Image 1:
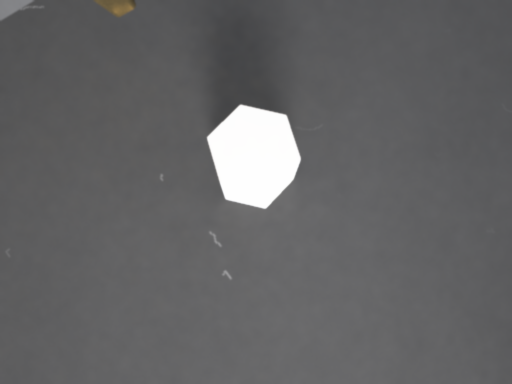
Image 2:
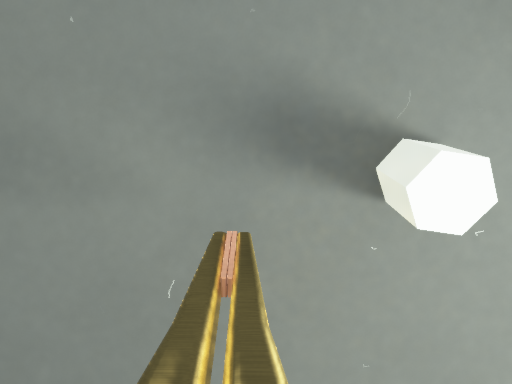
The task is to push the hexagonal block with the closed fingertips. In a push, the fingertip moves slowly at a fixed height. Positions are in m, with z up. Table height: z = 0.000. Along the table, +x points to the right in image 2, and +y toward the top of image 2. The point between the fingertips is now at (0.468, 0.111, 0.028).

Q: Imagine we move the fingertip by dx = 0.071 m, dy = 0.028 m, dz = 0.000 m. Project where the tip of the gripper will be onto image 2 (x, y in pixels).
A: (415, 172)

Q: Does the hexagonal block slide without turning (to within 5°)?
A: No.
